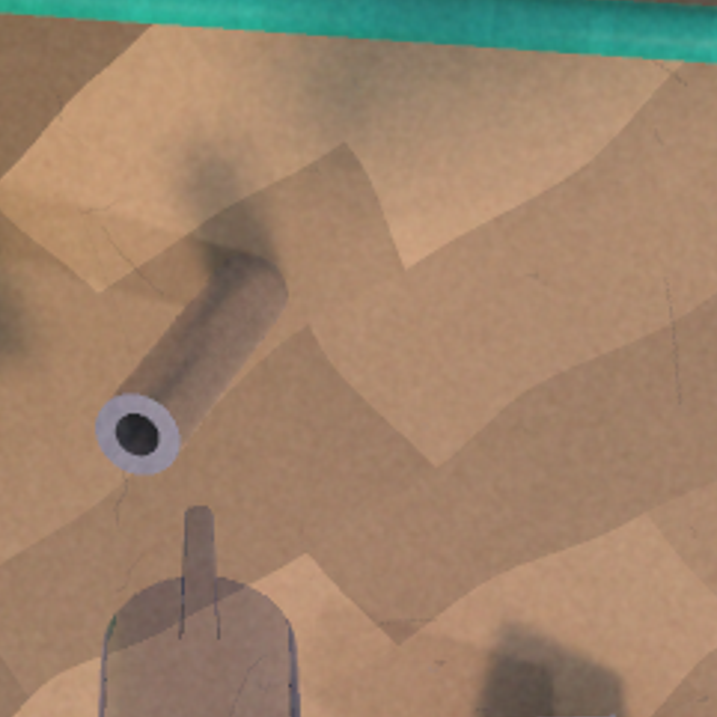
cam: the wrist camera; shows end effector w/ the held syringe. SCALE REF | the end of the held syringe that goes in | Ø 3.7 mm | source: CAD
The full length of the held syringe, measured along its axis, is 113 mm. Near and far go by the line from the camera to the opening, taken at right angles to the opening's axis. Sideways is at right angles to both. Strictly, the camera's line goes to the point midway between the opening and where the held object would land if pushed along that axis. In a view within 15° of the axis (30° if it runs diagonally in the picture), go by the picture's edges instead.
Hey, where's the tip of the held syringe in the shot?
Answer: [199, 517]
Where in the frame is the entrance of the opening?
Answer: [137, 434]
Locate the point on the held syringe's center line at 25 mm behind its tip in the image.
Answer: [199, 671]
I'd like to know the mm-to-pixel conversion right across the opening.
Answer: 9.3
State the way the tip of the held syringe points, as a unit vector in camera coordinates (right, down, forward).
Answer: [0.00, -0.56, 0.83]
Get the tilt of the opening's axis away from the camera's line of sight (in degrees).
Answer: 32°
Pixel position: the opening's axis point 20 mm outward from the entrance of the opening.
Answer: [71, 519]
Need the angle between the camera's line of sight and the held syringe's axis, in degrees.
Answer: 34°
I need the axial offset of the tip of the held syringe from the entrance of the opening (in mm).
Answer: 15 mm
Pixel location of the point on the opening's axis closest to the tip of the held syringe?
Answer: [87, 499]
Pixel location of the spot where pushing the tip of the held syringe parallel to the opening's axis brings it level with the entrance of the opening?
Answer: [244, 451]
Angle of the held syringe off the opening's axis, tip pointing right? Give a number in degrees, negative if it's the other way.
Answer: -19
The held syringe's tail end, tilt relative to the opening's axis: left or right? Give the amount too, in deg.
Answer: Right, 19°
